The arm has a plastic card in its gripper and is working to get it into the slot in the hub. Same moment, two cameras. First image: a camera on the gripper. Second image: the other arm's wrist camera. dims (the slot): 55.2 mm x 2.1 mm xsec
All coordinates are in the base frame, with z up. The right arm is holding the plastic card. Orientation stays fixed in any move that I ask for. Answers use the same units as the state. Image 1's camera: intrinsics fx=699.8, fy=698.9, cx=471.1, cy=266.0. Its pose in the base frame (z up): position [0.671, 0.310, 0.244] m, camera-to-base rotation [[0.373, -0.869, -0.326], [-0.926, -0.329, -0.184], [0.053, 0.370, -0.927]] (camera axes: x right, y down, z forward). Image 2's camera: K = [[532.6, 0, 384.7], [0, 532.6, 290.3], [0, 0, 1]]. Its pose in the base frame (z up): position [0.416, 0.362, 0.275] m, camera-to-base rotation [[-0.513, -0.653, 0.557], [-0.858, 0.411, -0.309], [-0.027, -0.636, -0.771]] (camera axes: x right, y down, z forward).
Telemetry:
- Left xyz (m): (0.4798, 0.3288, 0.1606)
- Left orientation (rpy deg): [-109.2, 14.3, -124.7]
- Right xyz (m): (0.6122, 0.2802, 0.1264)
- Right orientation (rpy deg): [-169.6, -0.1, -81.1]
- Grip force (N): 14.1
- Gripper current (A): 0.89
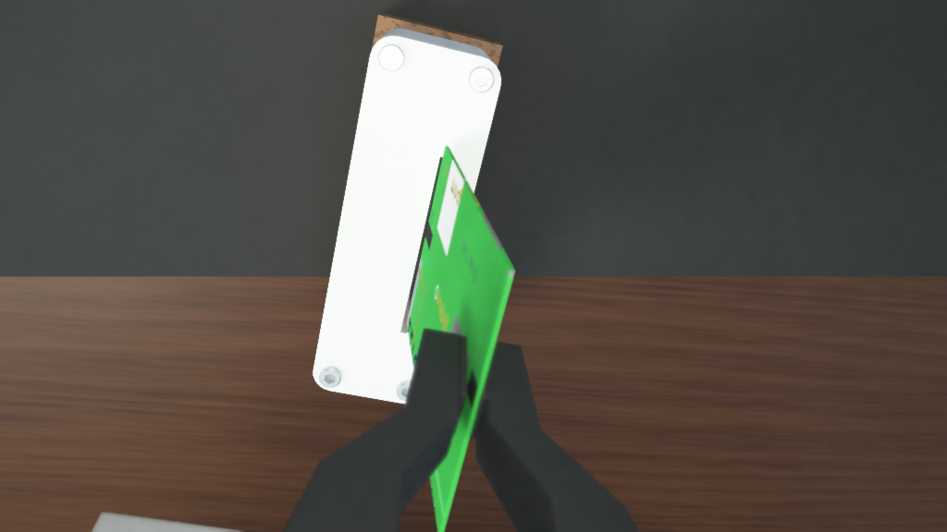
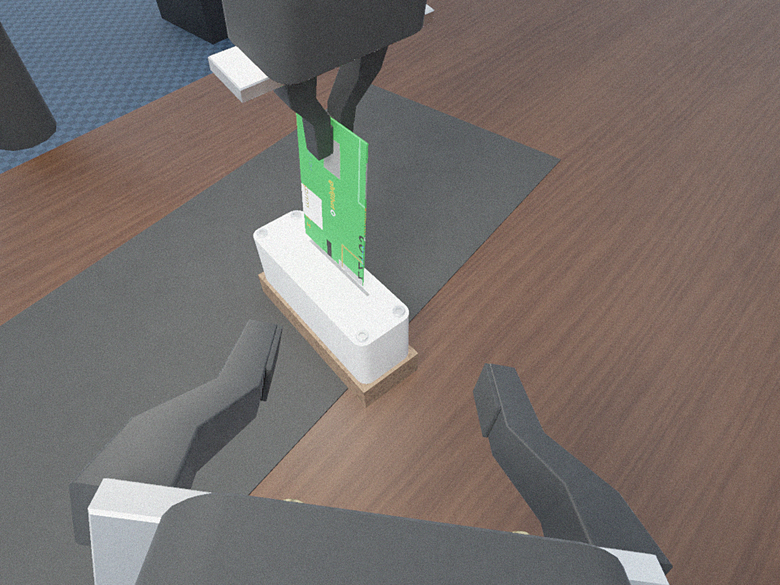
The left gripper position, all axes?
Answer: (0.4798, 0.3288, 0.1606)

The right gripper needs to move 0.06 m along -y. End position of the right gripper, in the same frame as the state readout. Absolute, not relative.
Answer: (0.6122, 0.2202, 0.1264)

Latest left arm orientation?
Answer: [-109.2, 14.3, -124.7]
